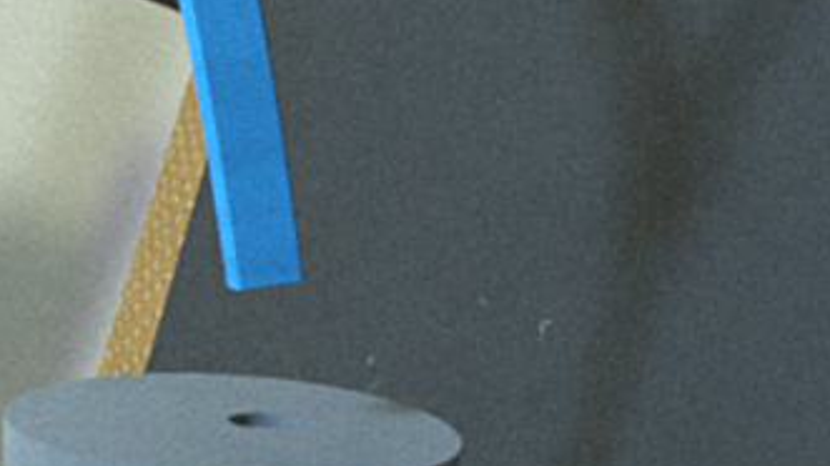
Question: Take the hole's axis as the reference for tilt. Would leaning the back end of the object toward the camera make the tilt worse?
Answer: Yes

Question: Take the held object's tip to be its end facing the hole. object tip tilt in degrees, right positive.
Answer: 10

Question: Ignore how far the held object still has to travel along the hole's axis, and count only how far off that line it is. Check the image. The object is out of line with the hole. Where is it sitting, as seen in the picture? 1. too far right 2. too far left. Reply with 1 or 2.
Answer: 2

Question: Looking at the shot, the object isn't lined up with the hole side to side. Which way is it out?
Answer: Left
